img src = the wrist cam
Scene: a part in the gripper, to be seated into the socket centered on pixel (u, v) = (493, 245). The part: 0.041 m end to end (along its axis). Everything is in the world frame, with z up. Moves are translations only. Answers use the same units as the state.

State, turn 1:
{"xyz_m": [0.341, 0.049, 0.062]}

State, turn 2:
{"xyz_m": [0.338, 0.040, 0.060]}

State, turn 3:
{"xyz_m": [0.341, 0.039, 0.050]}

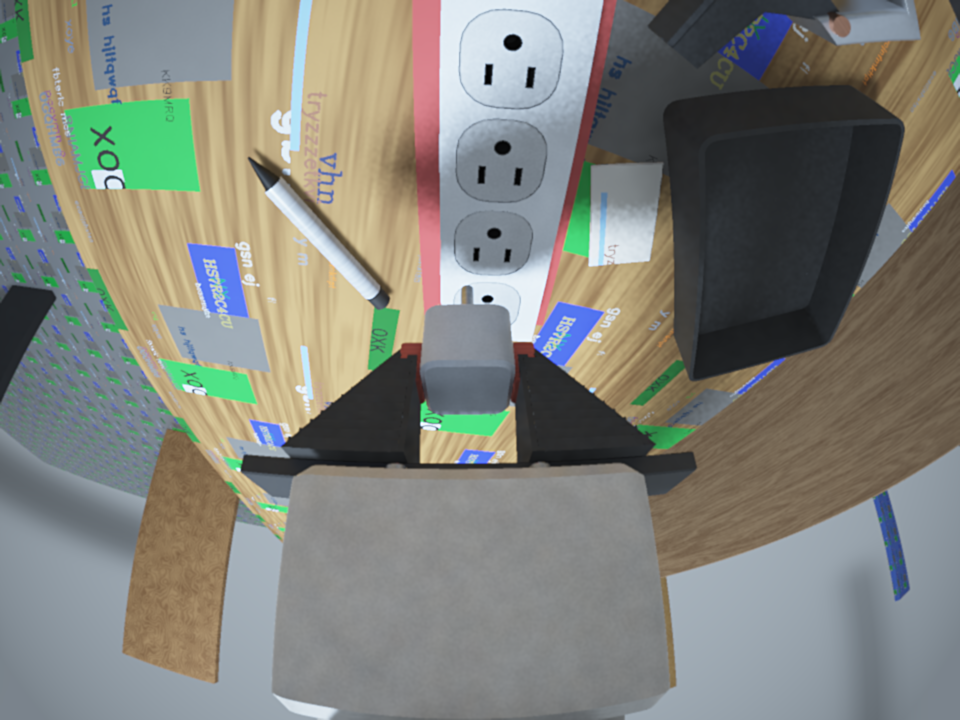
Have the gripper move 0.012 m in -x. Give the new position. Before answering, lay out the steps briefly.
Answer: Now at [0.341, 0.039, 0.050]
Move by [-0.012, 0.000, 0.000]
x: 0.341 - 0.012 = 0.329
y: 0.039 + 0.000 = 0.039
z: 0.050 + 0.000 = 0.050
Final answer: [0.329, 0.039, 0.050]
